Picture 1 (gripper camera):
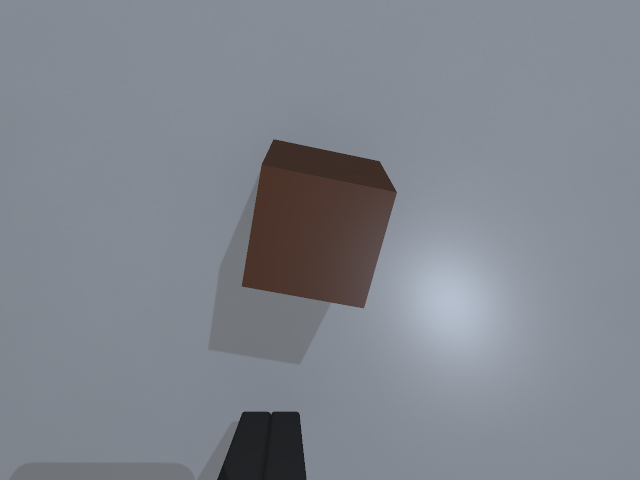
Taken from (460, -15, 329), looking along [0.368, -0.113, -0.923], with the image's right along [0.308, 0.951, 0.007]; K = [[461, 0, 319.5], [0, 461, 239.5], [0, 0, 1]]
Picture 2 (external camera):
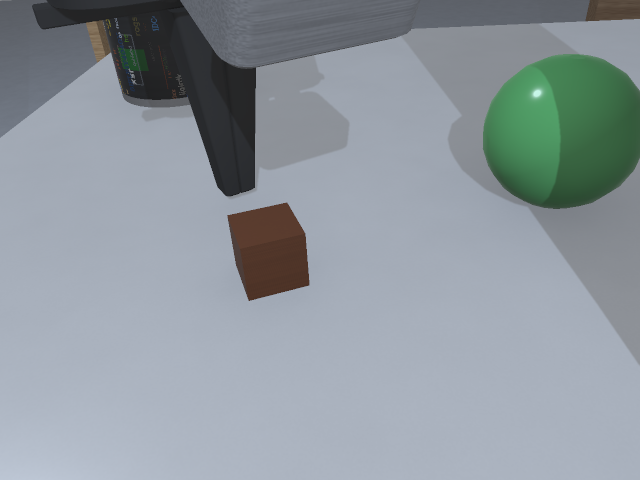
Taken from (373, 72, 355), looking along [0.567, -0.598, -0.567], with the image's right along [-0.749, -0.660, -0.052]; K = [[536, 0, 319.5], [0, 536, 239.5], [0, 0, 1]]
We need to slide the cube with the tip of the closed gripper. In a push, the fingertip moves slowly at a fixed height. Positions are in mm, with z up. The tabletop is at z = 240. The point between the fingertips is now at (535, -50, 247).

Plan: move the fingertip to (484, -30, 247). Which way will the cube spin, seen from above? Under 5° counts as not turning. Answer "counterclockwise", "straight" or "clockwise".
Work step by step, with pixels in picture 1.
The push goes from (271, 426) to (276, 202).
In picture 1, it goes mostly up.
The center of mass is at (316, 218). Projected to the push's height, it's at (316, 211).
The push's line passes left of the center of mass.
Pushing up, left of the center of mass, turns it clockwise.
Answer: clockwise

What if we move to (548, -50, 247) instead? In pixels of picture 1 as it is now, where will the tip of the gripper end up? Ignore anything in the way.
(291, 466)

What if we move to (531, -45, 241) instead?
(287, 393)

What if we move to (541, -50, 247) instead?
(281, 445)

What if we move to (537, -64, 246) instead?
(221, 444)
